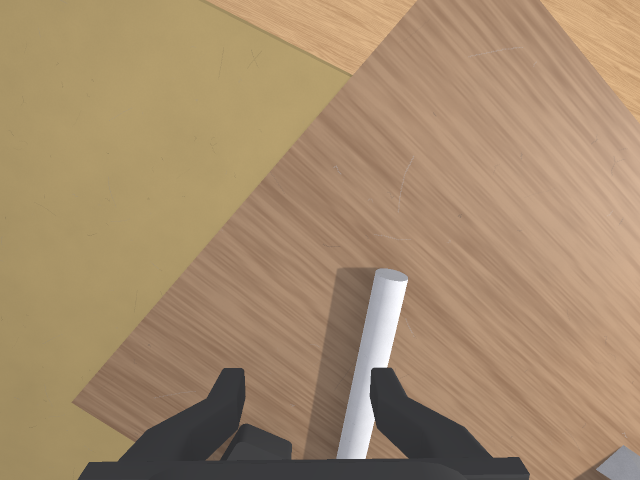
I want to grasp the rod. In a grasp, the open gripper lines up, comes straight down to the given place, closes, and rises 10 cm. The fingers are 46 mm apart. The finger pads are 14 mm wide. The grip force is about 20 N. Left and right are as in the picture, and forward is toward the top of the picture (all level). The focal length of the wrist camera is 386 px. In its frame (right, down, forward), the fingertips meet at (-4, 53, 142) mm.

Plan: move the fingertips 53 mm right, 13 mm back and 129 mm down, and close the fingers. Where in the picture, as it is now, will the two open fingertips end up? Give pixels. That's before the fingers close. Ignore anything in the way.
(351, 279) and (416, 279)

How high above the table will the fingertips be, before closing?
10 mm

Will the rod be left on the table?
No.

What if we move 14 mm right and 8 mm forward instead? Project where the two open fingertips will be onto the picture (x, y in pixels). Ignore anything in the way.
(282, 365) and (408, 365)

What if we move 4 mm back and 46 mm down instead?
(260, 330) and (355, 330)

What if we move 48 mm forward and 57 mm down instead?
(258, 220) and (355, 220)

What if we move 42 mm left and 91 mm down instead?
(197, 286) and (276, 286)
